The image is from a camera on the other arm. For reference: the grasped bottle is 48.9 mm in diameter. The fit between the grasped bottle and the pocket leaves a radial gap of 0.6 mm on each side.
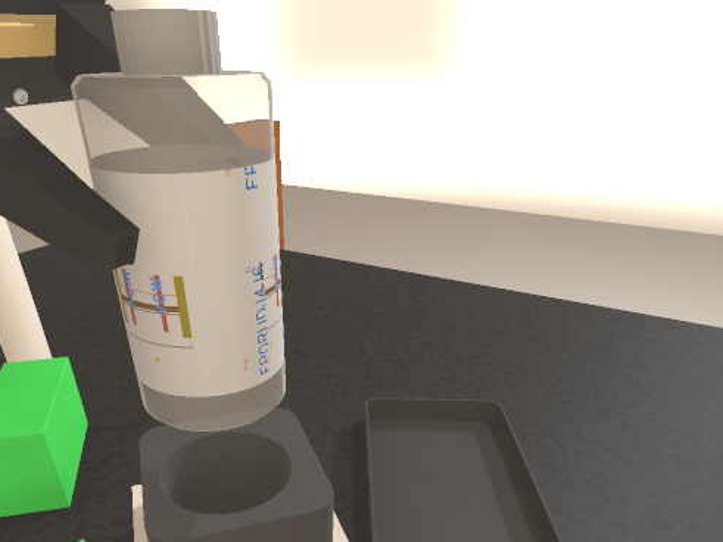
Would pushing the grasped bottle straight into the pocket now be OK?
Yes. It's lined up and straight, so push it straight in.
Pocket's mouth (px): (226, 469)
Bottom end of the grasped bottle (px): (216, 394)
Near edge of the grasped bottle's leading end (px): (220, 430)
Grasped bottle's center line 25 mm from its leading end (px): (207, 327)
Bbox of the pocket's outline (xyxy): [159, 431, 291, 514]
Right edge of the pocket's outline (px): (290, 460)
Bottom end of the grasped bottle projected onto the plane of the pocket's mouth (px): (225, 468)
